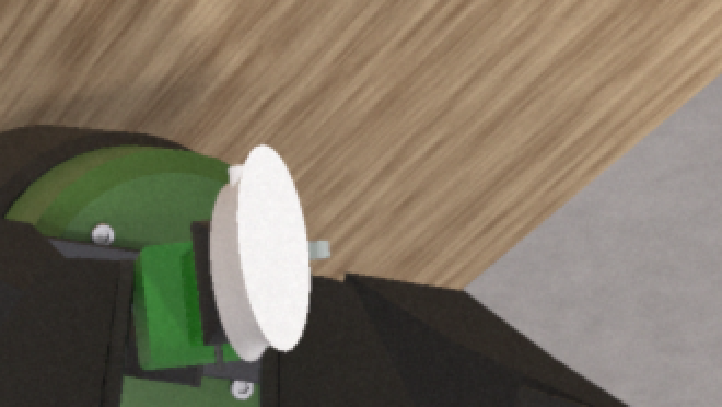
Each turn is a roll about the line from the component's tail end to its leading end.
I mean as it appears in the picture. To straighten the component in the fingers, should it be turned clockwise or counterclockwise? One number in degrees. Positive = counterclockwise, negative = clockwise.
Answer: -10

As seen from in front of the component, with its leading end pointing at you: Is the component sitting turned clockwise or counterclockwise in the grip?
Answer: Clockwise

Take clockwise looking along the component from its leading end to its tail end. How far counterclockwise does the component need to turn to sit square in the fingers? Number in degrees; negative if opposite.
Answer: 10

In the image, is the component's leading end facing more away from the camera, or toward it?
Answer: Away

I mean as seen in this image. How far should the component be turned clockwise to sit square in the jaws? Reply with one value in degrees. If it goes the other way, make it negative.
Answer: 10
